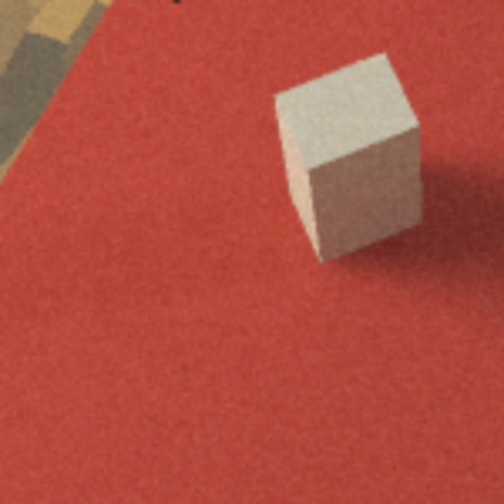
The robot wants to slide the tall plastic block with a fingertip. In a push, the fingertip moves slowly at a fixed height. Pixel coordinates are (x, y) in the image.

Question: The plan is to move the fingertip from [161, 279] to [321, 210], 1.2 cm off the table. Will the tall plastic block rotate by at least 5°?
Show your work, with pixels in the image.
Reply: In the image, it goes mostly right.
The center of mass is at [351, 162]. Projected to the push's height, it's at [354, 195].
The push's line passes through the center of mass.
Pushing right, through the center of mass, slides it with almost no turn.
Answer: No.
